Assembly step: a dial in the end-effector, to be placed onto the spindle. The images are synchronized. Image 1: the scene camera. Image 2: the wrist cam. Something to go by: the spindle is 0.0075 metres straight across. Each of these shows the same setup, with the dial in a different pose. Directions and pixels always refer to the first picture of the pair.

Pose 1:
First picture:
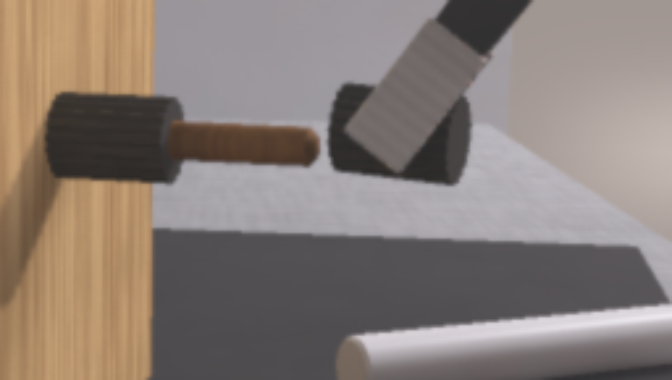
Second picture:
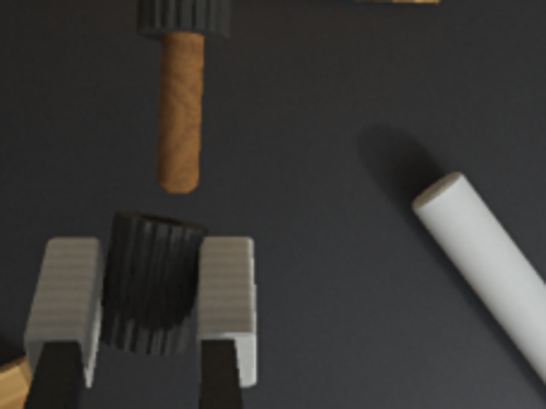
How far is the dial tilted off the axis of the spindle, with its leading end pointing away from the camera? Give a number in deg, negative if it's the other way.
8
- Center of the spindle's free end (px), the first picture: (318, 147)

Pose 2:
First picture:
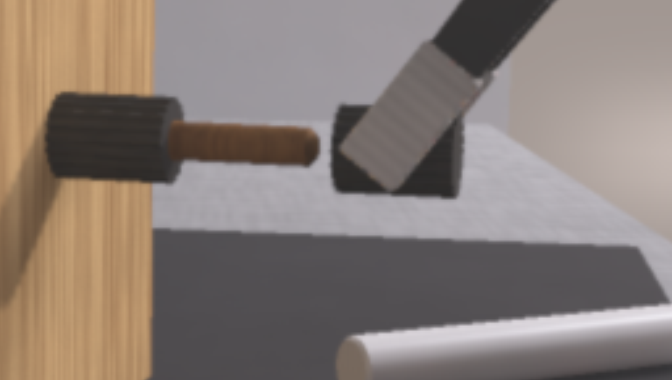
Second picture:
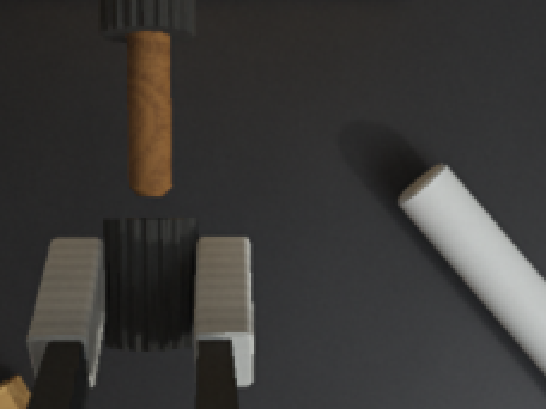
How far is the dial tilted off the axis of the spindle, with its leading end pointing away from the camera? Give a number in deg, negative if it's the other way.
0
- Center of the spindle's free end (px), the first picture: (318, 147)
